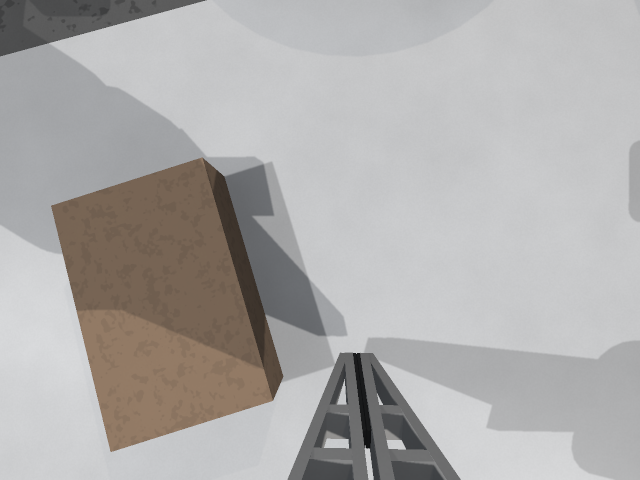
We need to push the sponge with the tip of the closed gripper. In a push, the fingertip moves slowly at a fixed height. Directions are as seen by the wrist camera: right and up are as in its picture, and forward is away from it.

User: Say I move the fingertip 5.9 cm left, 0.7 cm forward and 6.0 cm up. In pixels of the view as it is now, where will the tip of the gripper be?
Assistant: (208, 205)

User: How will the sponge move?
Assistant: It slides, and turns counterclockwise by about 15° (seen from above).
